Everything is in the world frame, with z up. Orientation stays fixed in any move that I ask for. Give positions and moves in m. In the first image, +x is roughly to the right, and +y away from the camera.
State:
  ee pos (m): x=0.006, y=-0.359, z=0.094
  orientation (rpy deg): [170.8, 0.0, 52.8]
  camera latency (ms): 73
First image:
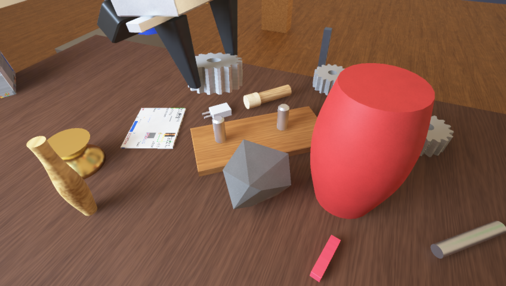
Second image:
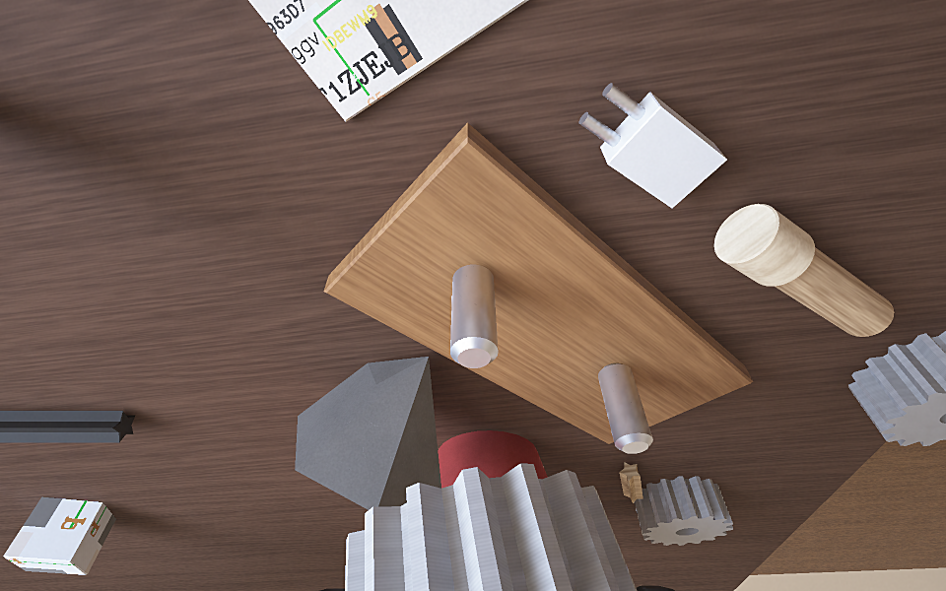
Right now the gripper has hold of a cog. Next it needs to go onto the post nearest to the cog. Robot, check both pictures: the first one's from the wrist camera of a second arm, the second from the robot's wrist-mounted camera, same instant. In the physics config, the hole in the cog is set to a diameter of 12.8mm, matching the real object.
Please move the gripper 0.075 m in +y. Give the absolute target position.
x=0.006, y=-0.284, z=0.094
